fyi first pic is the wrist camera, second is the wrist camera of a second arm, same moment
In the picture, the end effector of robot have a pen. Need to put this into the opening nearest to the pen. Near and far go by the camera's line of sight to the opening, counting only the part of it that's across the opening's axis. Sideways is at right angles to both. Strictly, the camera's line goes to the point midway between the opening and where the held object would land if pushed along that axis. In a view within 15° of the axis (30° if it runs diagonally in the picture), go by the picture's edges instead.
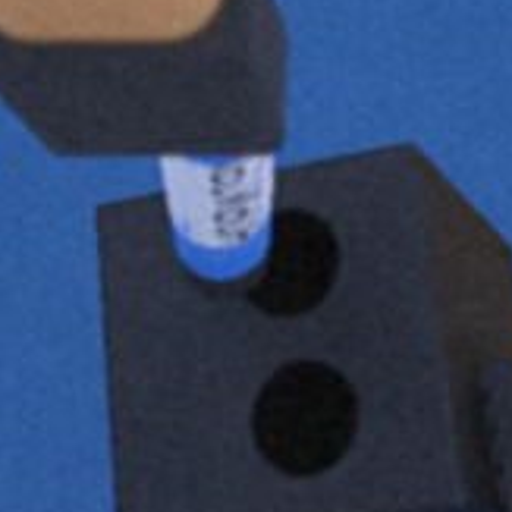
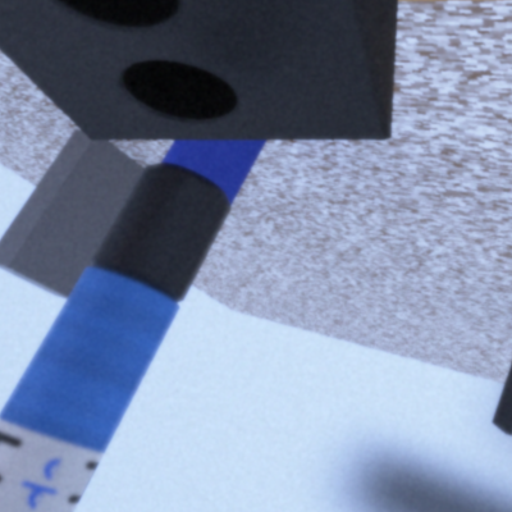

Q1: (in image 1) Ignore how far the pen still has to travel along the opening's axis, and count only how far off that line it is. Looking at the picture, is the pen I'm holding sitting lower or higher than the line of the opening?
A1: lower

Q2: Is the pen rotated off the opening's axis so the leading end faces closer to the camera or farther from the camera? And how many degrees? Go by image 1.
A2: Farther, 15.2 degrees

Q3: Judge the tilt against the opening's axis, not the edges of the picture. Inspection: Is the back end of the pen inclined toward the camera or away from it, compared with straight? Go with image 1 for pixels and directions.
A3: The back end is inclined 15.2° toward the camera.

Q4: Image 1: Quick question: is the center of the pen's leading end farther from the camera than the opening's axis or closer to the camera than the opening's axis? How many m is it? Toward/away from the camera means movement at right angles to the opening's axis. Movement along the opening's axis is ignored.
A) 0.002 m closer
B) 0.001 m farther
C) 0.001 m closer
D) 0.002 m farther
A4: D

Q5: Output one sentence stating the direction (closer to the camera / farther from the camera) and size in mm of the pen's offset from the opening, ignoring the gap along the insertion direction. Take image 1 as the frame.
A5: The pen is 2 mm farther from the camera.

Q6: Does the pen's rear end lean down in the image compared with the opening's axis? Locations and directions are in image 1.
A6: No

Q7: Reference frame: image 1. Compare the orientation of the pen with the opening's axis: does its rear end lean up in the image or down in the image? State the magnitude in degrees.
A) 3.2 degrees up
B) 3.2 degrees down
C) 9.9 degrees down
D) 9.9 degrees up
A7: D
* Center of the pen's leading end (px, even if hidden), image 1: (224, 257)
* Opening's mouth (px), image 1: (286, 261)
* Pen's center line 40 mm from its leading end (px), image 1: (218, 178)
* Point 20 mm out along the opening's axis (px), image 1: (237, 232)
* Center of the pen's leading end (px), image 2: (192, 182)
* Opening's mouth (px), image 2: (181, 94)
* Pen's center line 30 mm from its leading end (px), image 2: (60, 420)
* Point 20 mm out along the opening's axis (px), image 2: (154, 234)
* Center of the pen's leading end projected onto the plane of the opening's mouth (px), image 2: (208, 89)
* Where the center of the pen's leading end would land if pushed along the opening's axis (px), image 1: (257, 276)
